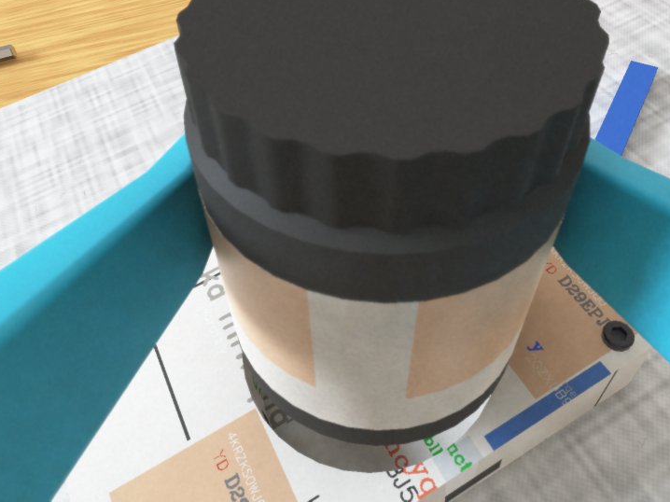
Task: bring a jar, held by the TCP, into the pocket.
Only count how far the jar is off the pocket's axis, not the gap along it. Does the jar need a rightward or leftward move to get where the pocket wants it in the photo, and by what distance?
Leftward, 2.2 mm

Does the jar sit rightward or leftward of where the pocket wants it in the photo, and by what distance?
Rightward, 2.2 mm

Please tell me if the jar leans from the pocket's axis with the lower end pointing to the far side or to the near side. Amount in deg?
4.6° to the near side

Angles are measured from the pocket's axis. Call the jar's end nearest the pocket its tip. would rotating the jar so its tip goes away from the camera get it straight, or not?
yes

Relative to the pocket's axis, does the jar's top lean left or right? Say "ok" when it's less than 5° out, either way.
Right

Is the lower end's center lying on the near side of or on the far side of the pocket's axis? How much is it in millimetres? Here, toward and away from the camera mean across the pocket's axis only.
1.0 mm to the near side

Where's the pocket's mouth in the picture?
(368, 333)

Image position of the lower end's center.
(373, 309)

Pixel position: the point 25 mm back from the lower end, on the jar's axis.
(376, 239)

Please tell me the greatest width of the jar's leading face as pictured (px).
255

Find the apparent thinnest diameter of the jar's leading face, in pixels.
223

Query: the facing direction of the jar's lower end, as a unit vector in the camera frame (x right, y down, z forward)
[0.03, 0.71, 0.71]

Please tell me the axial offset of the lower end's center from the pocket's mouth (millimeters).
13.4

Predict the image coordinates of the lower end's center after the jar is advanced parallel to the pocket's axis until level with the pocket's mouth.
(377, 335)
